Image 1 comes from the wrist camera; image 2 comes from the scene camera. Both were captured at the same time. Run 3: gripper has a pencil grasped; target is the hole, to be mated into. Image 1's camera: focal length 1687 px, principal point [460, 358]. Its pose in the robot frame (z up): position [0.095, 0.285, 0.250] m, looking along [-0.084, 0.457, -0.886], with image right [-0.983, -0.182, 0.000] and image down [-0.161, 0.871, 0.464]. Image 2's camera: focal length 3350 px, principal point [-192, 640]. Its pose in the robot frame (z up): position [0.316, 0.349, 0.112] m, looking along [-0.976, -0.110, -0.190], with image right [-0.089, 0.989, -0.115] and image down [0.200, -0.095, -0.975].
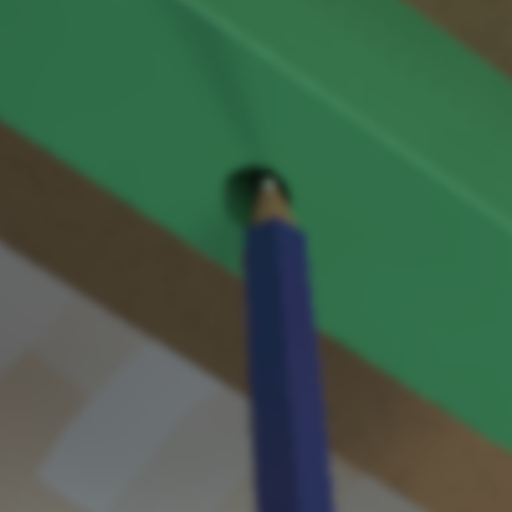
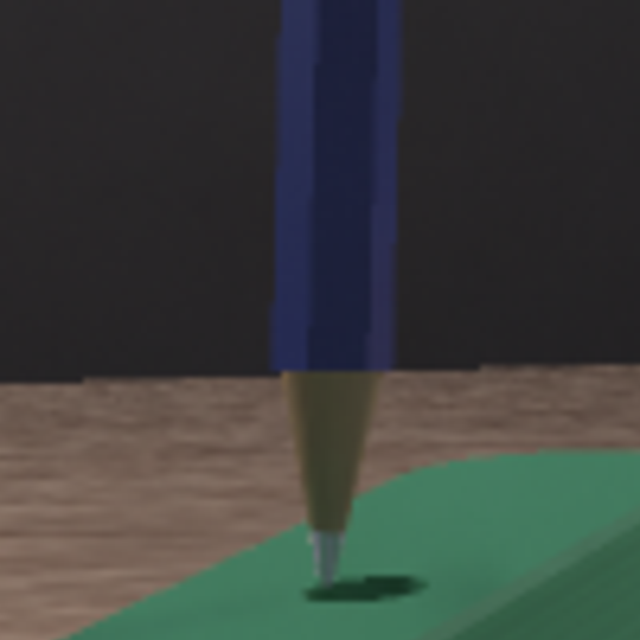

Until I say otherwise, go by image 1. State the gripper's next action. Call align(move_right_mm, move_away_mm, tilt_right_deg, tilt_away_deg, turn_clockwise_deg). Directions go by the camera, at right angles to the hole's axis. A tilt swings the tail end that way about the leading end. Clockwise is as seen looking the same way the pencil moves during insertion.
align(-0.9, 2.5, -10, -6, 0)
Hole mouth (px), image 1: [255, 198]
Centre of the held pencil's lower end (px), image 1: [268, 181]
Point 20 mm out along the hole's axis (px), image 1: [234, 271]
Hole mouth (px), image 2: [364, 589]
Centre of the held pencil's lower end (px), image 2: [326, 586]
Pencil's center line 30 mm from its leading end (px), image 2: [338, 113]
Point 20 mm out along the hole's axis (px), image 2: [338, 276]
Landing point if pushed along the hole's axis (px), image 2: [326, 589]
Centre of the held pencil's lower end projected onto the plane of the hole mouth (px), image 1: [268, 181]
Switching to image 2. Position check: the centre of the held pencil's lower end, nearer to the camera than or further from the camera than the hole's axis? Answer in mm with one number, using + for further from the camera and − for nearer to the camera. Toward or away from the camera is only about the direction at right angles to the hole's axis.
+1.1
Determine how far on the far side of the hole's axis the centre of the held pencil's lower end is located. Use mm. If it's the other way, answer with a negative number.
+1.1
